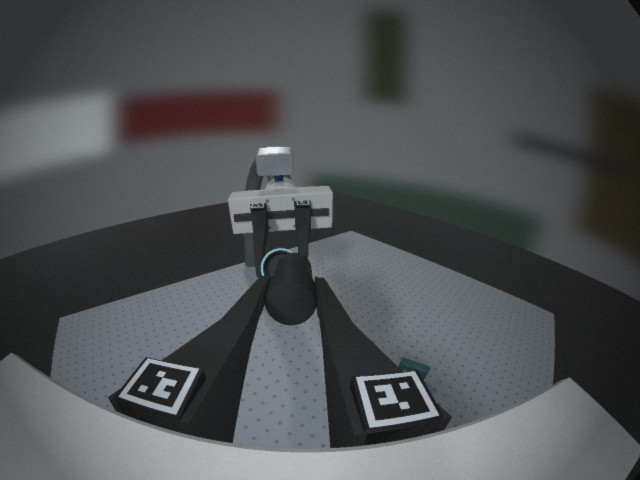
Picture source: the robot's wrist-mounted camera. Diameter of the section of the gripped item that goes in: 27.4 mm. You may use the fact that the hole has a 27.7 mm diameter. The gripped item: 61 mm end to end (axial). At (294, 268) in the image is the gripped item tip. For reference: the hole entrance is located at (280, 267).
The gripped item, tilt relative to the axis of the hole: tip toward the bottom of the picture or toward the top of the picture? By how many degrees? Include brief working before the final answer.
Tip at (294, 268)
50 mm back along its center line: (291, 295)
If it were straight, that would be at (293, 255)
The difference has a component of 39.4 px toward the bottom of the picture
At about 1.69 px/mm, that's 39.4 / 1.69 = 23.3 mm
Its tail end leans asin(23.3 / 50) = 28° that way, so its tip points toward the top of the picture
Final answer: Up, 28°
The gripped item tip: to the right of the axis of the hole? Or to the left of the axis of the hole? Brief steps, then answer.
Tip at (294, 268), hole at (280, 267)
Gap along the axis ≈ 8.6 mm
Pushed straight in, it lands at (294, 270)
Its miss has a component of 13.4 px to the right
Scale that way ≈ 1.22 px/mm
Offset = 13.4 / 1.22 = 11.0 mm
Final answer: Right
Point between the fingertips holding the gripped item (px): (292, 281)
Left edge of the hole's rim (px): (263, 267)
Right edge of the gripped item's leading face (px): (310, 269)
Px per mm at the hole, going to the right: 1.2
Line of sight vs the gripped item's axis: 19°
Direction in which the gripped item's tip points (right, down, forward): [-0.04, -0.23, 0.97]
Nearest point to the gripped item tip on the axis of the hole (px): (280, 265)
